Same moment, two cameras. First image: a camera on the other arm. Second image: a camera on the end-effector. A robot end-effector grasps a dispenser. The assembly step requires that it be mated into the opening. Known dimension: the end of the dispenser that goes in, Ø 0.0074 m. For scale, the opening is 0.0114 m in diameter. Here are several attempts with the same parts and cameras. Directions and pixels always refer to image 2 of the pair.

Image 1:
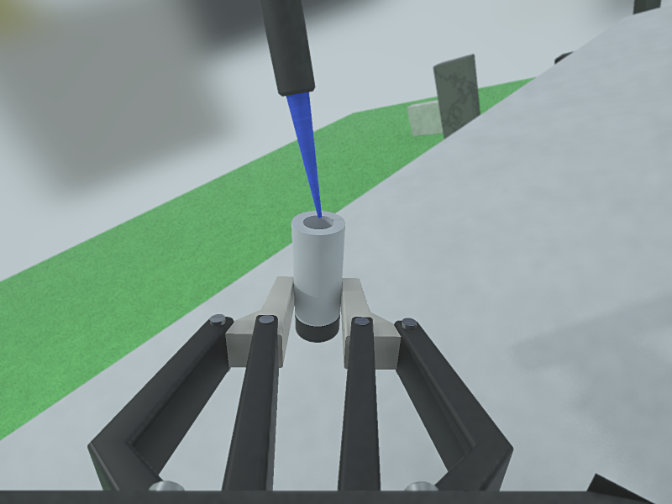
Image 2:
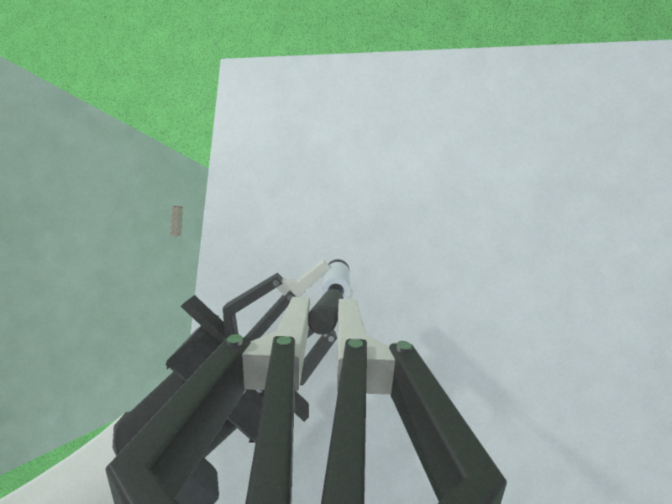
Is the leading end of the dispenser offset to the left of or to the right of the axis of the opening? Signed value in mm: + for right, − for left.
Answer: 1.4

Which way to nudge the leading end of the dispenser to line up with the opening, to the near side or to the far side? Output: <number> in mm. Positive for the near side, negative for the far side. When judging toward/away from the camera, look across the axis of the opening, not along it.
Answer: -0.8

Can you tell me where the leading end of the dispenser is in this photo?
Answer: [337, 290]

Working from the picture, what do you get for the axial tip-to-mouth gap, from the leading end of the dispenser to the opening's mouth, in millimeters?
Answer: 1.1 mm

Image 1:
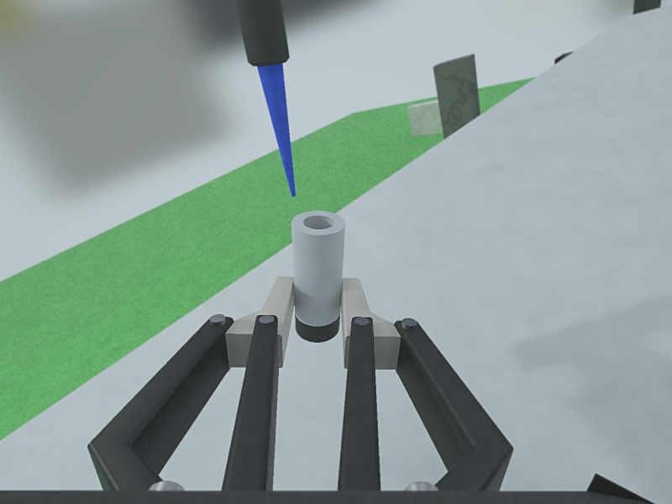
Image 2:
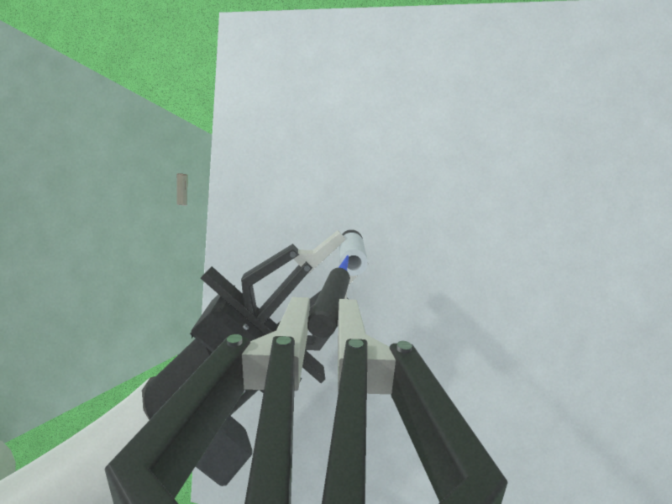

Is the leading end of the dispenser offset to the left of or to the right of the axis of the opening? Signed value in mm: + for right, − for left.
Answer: -3.6

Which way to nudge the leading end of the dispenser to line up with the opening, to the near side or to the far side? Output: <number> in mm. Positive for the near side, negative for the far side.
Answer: -8.6

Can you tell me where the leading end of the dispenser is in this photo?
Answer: [347, 256]

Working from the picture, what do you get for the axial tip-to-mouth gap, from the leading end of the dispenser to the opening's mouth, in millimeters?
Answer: 8.9 mm

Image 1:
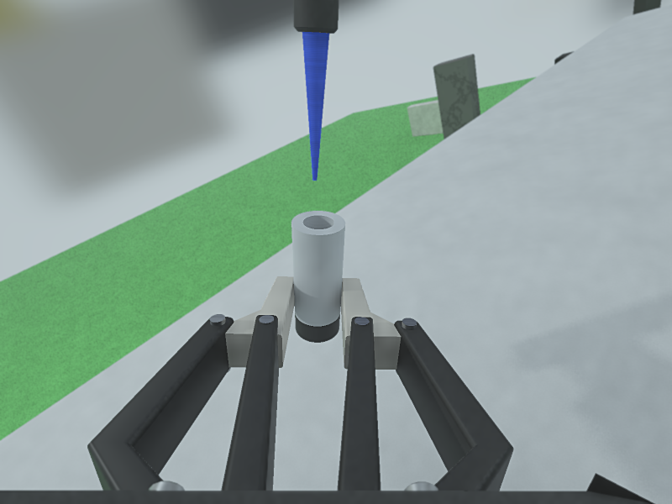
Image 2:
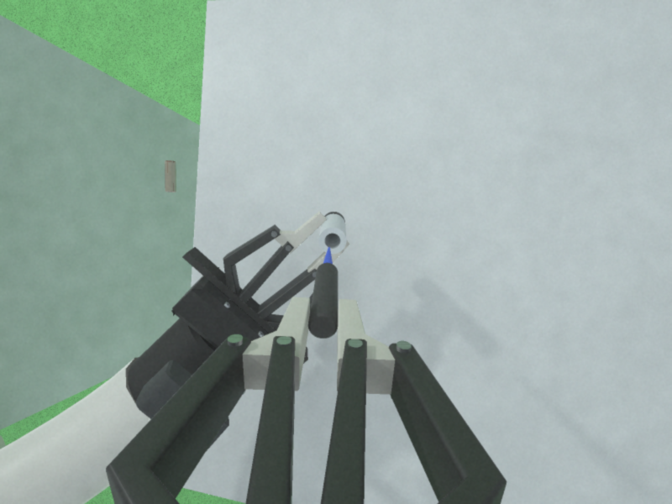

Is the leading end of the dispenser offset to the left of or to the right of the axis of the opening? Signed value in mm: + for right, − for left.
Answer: -1.9

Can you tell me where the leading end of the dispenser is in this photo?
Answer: [329, 248]

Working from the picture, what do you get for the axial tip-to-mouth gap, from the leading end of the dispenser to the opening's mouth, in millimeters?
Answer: 16.4 mm

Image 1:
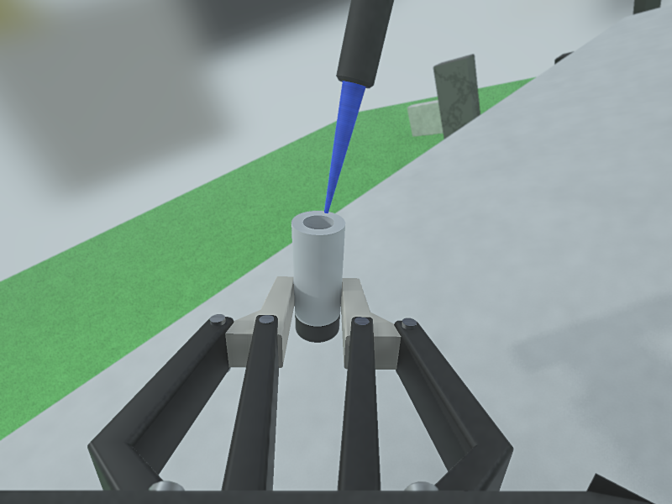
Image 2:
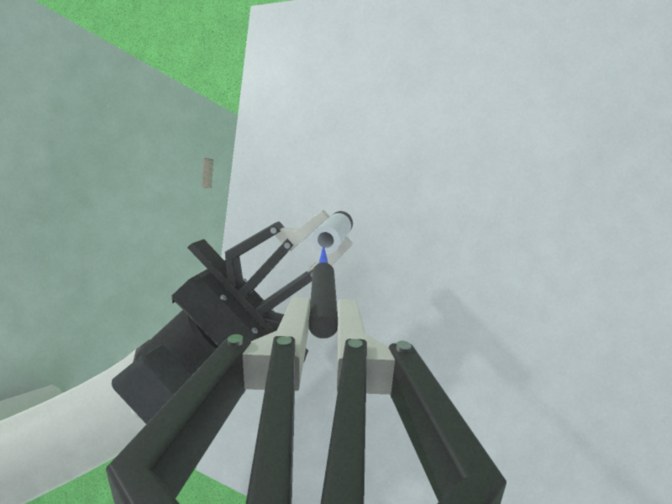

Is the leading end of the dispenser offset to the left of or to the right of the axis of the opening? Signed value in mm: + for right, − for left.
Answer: -0.2

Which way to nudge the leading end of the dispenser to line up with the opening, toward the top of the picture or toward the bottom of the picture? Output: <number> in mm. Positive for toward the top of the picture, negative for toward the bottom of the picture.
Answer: 3.8

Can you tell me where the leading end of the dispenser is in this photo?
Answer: [323, 247]

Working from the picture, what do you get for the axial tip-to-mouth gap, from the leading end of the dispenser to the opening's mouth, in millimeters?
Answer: 5.1 mm

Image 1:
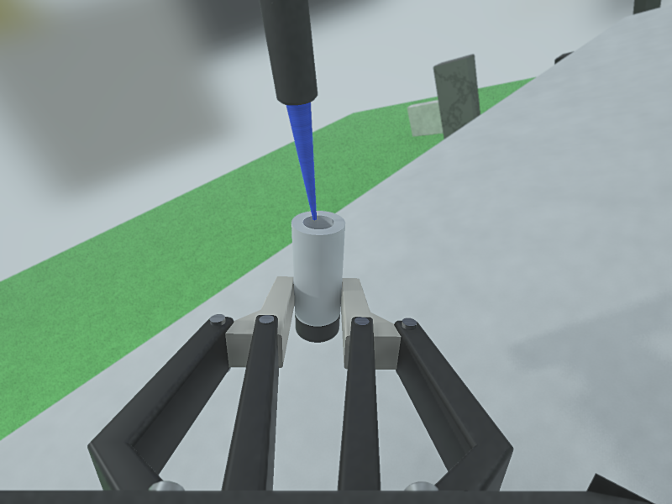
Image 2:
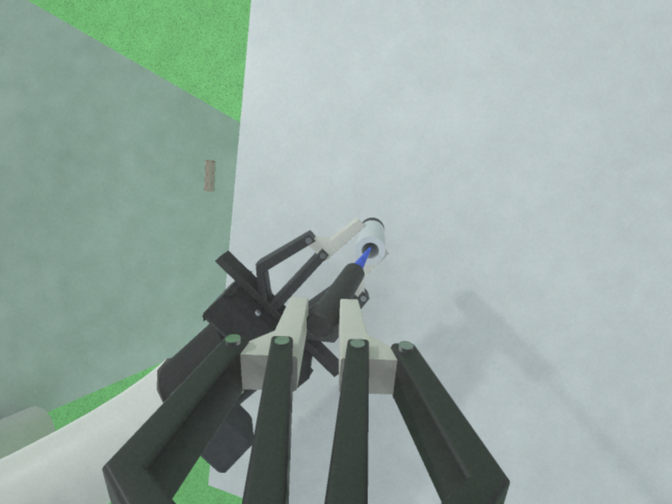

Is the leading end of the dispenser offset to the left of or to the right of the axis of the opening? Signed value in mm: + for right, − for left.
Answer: -0.2

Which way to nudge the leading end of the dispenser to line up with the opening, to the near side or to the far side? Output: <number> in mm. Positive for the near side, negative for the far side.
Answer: -1.9

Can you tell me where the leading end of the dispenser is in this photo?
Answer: [370, 248]

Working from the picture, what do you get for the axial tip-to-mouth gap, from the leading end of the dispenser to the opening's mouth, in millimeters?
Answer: 0.6 mm

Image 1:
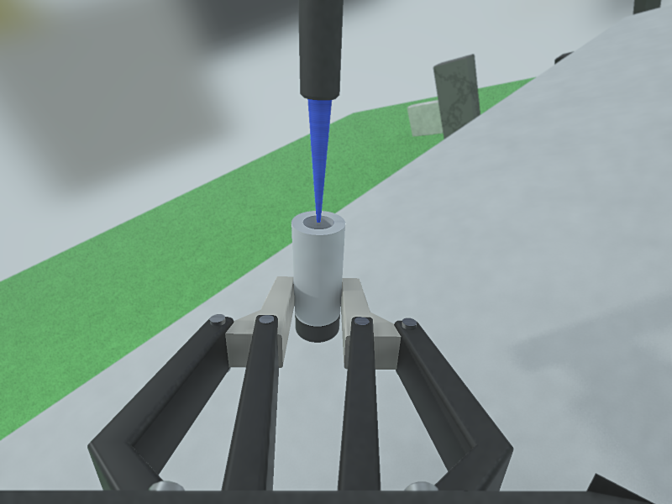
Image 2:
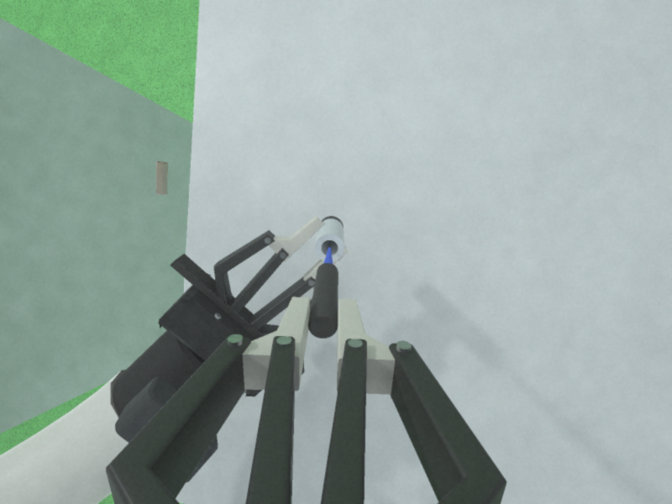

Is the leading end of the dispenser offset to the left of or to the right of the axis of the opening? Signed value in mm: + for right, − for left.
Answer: 0.0

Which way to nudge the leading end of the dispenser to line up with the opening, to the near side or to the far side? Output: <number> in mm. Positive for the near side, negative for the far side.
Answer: 0.0

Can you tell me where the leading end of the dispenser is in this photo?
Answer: [329, 248]

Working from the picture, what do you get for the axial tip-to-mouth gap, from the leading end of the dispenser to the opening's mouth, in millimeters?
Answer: 0.2 mm
